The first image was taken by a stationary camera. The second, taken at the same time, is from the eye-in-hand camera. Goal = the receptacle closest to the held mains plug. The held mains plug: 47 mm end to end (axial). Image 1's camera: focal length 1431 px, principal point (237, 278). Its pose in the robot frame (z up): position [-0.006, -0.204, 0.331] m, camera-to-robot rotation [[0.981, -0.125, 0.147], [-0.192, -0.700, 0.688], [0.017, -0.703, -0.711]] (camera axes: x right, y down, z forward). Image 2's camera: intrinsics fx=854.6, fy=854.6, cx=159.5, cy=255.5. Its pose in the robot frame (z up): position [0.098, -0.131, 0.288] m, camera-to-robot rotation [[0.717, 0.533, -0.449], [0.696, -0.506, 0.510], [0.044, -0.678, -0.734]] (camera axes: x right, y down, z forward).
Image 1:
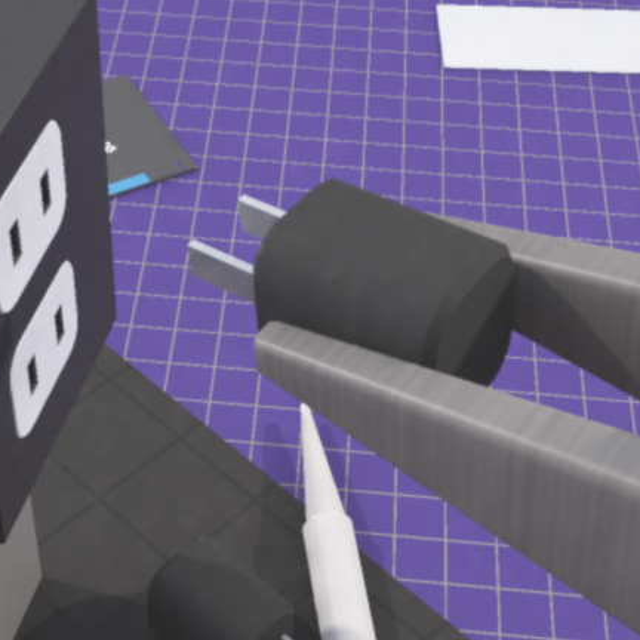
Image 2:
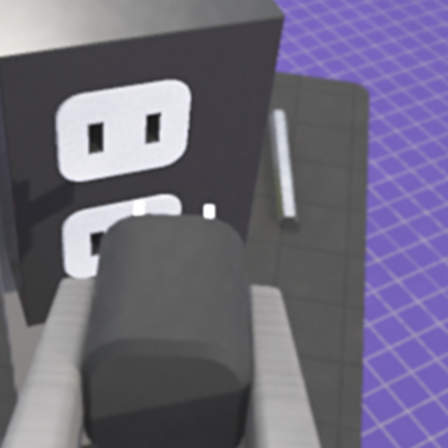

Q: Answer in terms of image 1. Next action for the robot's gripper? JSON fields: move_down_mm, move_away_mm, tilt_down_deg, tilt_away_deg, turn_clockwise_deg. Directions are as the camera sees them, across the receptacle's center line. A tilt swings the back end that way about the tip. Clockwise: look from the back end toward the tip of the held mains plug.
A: {"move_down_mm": 3.8, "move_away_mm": 3.7, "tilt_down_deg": -9, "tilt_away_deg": 20, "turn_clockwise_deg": 0}
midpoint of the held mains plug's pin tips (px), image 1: (216, 234)
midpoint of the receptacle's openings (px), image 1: (30, 217)
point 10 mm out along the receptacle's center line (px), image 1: (88, 229)
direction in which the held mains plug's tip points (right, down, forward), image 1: [-0.79, -0.35, 0.50]
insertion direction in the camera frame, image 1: [-0.96, -0.22, 0.19]
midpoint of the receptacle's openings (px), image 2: (124, 133)
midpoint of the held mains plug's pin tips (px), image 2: (173, 216)
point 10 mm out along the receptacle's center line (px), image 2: (138, 163)
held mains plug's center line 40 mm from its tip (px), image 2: (166, 379)
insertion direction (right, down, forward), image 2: [-0.31, -0.71, 0.63]
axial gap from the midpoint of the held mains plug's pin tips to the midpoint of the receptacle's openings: 31.7 mm
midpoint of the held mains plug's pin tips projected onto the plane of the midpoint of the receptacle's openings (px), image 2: (125, 113)
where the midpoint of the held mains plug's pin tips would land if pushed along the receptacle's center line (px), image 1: (28, 192)
